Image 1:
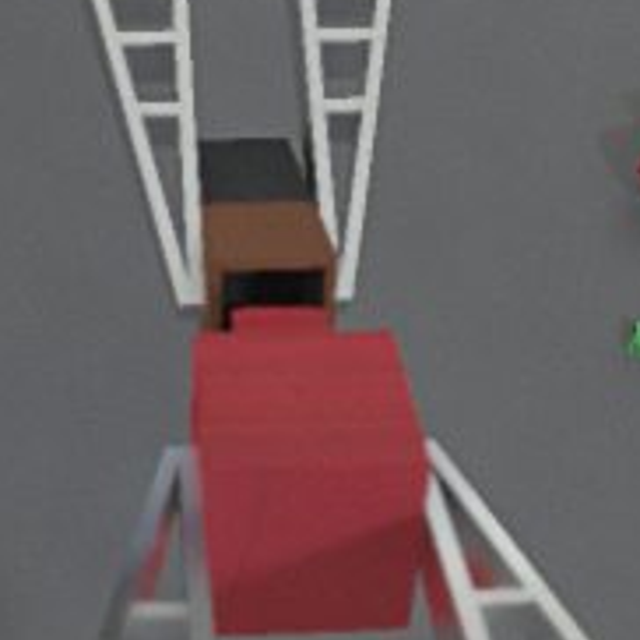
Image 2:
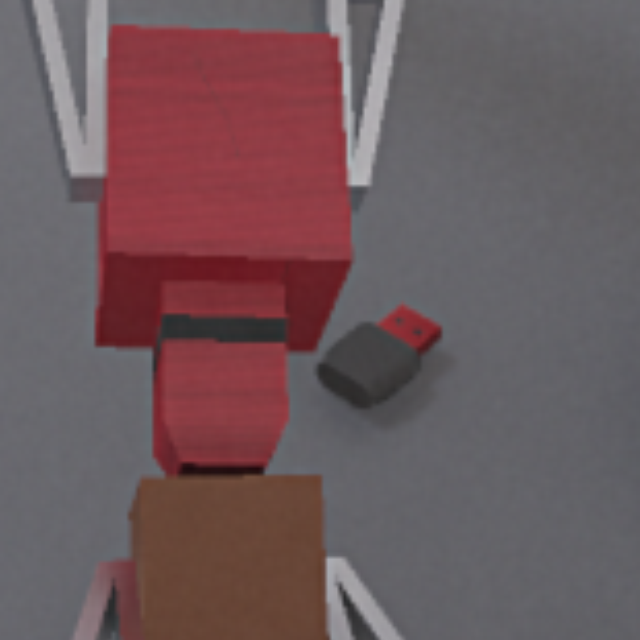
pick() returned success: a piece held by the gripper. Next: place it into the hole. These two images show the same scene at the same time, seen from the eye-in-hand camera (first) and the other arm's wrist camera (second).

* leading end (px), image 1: (274, 334)
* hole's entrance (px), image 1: (272, 316)
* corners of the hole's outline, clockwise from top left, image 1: (221, 270), (326, 267), (322, 361), (219, 365)
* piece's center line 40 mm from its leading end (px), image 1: (309, 535)
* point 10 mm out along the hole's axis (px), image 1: (283, 352)
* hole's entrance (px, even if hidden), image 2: (221, 494)
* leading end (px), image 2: (218, 477)
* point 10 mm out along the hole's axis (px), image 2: (218, 392)
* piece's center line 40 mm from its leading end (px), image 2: (214, 113)
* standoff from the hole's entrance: 2.0 mm
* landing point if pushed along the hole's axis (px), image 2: (219, 497)
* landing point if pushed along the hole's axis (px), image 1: (272, 327)
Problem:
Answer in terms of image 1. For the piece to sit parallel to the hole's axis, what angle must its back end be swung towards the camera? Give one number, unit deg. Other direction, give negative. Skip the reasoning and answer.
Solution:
5
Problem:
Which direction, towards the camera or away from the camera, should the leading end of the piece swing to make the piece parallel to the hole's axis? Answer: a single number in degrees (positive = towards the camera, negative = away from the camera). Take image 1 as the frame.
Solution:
-5
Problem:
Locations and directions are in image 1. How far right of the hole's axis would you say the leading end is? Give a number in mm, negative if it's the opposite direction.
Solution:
-0.4
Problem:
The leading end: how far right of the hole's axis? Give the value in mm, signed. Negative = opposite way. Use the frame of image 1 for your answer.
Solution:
-0.4
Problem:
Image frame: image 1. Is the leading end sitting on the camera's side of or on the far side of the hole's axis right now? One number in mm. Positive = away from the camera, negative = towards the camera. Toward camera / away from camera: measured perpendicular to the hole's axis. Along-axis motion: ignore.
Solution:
1.5
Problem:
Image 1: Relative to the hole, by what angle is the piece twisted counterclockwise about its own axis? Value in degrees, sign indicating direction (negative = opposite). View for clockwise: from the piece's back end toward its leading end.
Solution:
0
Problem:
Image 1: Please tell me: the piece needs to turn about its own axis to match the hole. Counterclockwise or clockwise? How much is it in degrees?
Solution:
0°
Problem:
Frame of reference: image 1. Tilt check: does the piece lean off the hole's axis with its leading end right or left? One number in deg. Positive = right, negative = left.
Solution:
4
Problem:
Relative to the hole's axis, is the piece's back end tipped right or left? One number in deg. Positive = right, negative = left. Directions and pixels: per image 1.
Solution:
-4
